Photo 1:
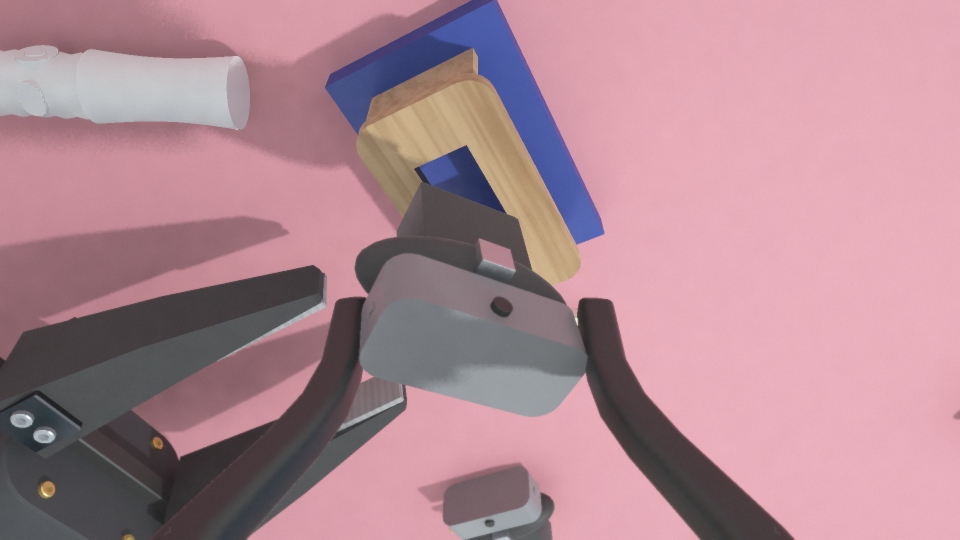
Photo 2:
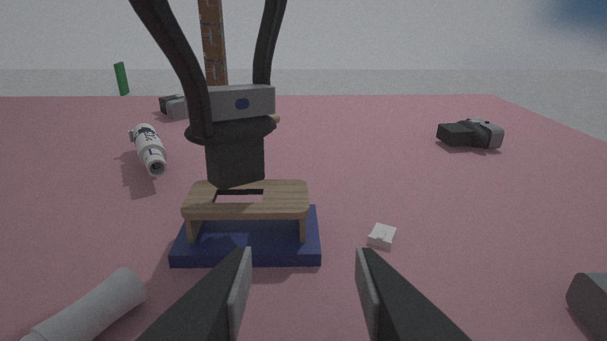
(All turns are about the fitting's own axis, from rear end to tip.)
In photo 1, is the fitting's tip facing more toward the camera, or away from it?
Away
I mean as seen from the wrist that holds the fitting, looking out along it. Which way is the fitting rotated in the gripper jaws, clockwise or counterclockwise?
Clockwise
